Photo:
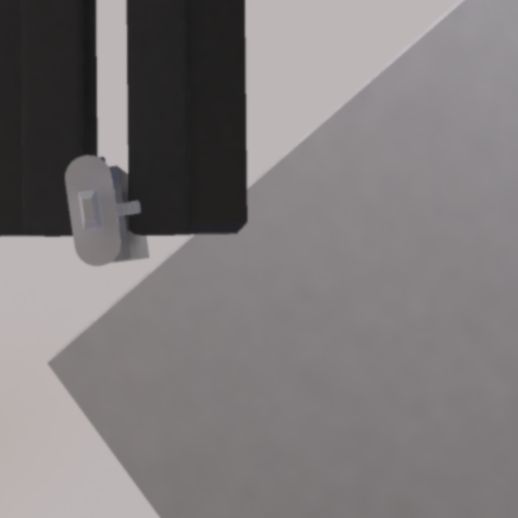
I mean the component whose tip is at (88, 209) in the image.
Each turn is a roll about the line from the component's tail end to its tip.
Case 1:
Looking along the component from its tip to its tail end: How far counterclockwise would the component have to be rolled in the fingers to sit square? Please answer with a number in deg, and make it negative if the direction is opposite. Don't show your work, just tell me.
-7
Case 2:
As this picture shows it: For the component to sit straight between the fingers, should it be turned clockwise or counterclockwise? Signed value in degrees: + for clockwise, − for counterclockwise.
7
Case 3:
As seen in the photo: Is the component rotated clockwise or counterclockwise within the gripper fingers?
Counterclockwise
